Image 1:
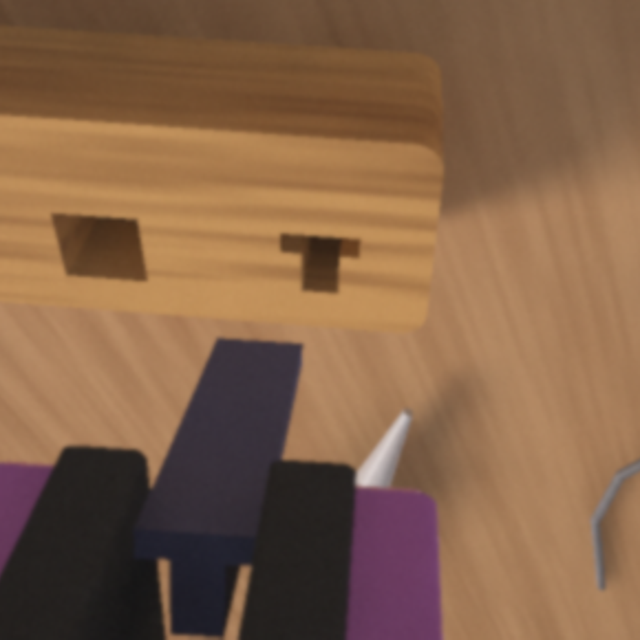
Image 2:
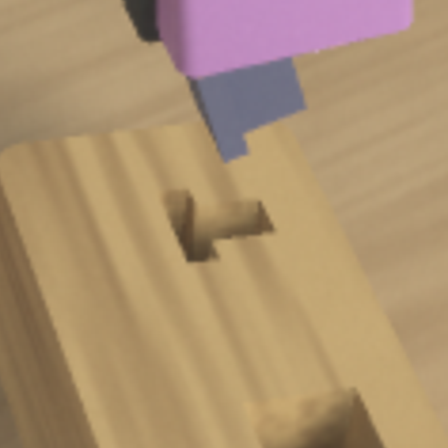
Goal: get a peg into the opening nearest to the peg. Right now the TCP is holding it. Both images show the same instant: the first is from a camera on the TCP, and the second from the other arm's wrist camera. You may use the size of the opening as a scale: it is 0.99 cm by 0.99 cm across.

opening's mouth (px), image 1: [320, 265]
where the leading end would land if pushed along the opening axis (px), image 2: [230, 253]
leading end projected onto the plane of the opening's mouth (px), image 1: [285, 260]
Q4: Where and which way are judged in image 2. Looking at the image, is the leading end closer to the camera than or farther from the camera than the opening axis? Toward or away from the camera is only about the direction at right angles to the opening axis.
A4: closer
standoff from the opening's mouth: 17.8 mm
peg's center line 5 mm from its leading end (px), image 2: [242, 75]
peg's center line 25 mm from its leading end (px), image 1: [202, 568]
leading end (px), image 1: [259, 378]
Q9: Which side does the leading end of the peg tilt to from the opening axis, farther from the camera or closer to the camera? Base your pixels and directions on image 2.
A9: farther
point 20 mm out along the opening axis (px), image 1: [297, 401]
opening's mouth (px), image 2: [220, 221]
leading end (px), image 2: [254, 112]
